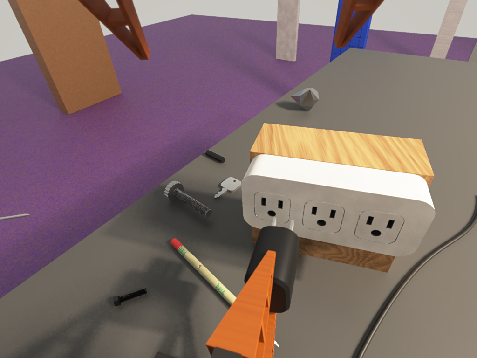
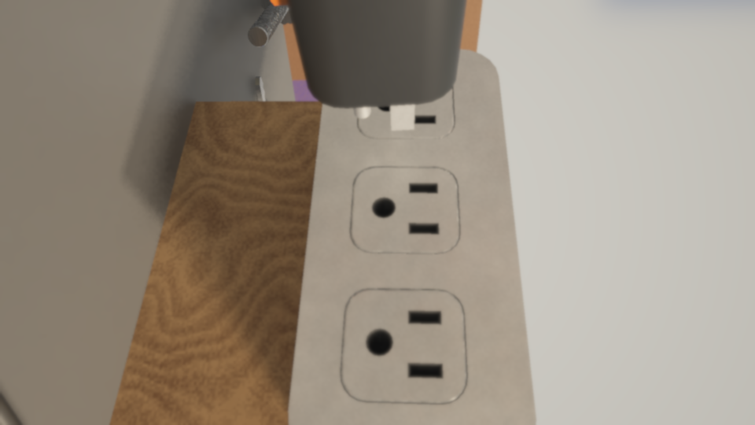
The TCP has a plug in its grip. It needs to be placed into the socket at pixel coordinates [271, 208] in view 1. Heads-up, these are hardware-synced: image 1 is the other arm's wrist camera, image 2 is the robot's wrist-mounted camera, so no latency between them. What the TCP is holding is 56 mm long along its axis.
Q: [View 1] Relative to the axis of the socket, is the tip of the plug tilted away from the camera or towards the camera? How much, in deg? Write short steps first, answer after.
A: If it were straight, the plug would be seen about 49° from end-on
It's seen about 49° from end-on
Its rear end leans 49 - 49 = 0°
=> 0°
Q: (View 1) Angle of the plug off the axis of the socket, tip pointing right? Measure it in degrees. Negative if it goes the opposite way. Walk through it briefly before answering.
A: Tip at [283, 226]
30 mm back along its center line: [275, 260]
If it were straight, that would be at [275, 260]
The difference has a component of 0.0 px left
At about 1.56 px/mm, that's 0.0 / 1.56 = 0.0 mm
Its rear end leans asin(0.0 / 30) = 0° that way
=> 0
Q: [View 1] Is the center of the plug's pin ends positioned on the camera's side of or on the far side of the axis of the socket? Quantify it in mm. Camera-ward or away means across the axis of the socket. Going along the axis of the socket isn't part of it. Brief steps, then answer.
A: View 1: tip at [283, 226], socket at [271, 208]
View 2: tip at [383, 111], socket at [405, 103]
Let g be the gap along the axis, d the offset away from view 1's camera, and s the offset to the right in view 1
s ≈ 12.1 mm
In view 1 it looks 9.8 mm out along the axis: 0.72 g + 0.69 d - 0.03 s = 9.8
In view 2 it looks -6.5 mm across the axis (right is positive): -0.99 d - 0.15 s = -6.5
Solving: g = 9.6 mm, d = 4.7 mm
=> Far side, 4.7 mm
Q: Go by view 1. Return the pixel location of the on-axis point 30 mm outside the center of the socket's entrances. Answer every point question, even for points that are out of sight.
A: [262, 238]
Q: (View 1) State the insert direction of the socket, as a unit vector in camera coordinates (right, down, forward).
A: [0.29, -0.60, 0.74]
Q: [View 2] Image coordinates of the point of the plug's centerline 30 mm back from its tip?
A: [378, 27]
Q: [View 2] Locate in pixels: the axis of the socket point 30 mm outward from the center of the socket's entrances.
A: [406, 25]
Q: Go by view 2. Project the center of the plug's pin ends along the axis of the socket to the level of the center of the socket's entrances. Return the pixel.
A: [384, 132]
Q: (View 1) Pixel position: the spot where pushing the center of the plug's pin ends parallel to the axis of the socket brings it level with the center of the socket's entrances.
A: [286, 216]
